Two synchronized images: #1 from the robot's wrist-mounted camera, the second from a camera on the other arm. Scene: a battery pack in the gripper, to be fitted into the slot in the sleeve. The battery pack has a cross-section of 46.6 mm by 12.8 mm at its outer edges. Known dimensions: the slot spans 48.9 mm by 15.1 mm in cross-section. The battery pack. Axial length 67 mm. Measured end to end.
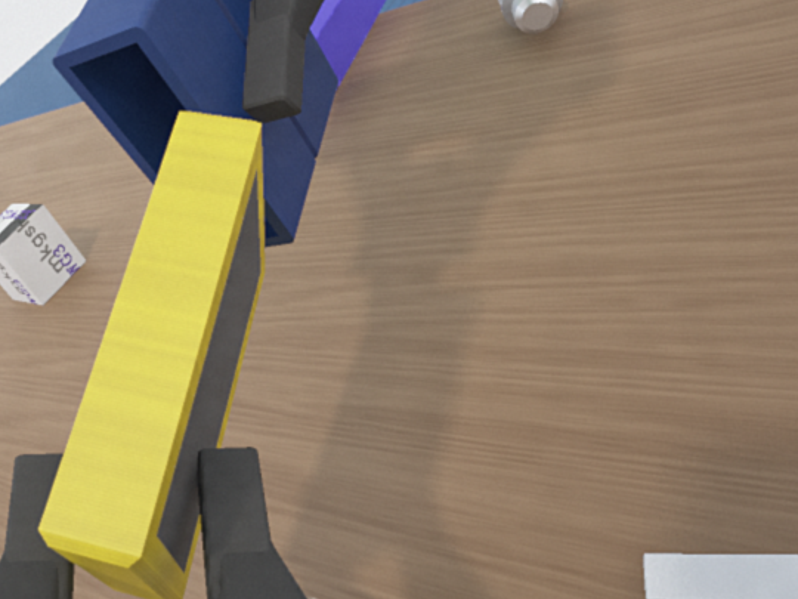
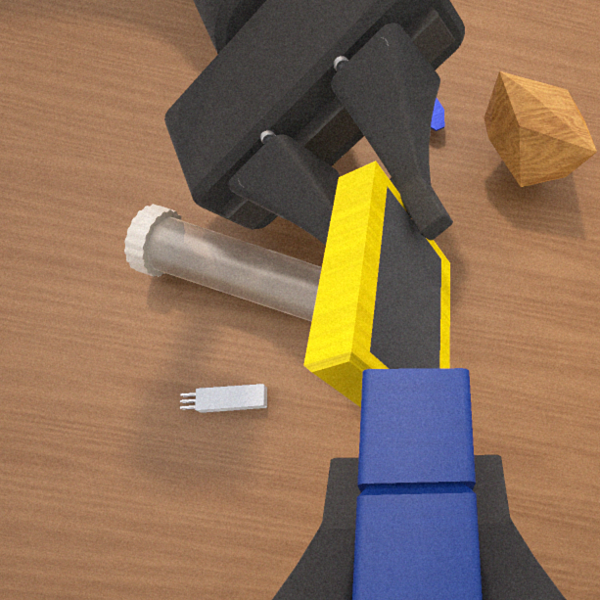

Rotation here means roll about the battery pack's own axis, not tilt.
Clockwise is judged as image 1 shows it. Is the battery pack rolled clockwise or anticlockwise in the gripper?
Anticlockwise
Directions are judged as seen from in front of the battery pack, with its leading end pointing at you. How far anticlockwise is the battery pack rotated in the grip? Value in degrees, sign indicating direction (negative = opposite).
-9.0
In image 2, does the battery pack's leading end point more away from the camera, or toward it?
Toward
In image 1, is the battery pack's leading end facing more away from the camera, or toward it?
Away
